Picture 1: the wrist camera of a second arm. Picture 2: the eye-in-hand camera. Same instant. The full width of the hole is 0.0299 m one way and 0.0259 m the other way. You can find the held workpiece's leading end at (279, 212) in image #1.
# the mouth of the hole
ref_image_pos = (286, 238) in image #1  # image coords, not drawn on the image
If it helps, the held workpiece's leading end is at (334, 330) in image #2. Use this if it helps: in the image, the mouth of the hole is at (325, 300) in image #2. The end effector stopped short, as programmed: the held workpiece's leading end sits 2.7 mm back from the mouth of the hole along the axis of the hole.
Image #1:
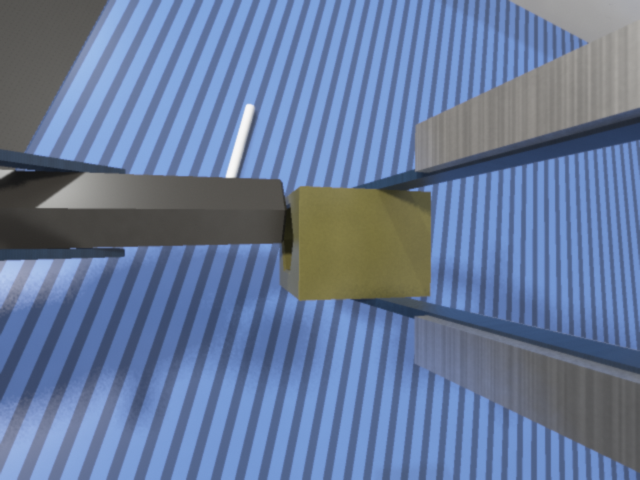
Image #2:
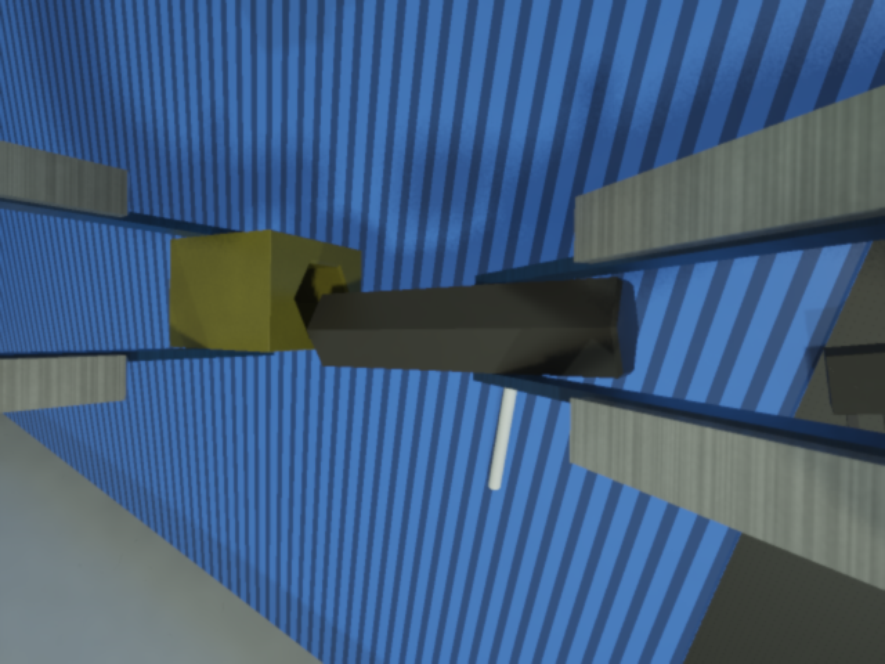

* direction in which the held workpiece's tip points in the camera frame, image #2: [-0.85, 0.00, 0.52]
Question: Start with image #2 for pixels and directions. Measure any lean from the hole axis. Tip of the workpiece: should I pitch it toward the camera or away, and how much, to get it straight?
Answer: Toward, 4°
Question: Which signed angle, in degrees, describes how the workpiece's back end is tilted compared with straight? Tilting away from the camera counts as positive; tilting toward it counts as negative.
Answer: -4°
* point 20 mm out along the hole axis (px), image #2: (370, 300)
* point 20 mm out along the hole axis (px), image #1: (236, 238)
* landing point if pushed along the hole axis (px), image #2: (328, 330)
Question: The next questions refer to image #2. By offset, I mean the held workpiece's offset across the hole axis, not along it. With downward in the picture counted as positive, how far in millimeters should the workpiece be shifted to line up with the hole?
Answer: -10.8 mm
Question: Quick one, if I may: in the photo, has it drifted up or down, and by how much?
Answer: Down, 10.8 mm
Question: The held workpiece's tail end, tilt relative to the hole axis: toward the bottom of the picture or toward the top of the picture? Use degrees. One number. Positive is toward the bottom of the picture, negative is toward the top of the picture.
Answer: -2
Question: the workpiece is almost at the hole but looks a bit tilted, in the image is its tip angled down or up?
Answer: its tip is angled down.
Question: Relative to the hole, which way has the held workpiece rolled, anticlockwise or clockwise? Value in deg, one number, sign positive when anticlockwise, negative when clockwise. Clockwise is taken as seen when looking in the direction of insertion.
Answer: 0
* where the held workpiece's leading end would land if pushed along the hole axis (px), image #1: (286, 212)
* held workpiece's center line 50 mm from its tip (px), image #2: (452, 329)
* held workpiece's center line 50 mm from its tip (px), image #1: (147, 212)
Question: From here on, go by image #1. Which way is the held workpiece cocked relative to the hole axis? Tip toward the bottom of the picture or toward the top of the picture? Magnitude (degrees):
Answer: up, 1 deg
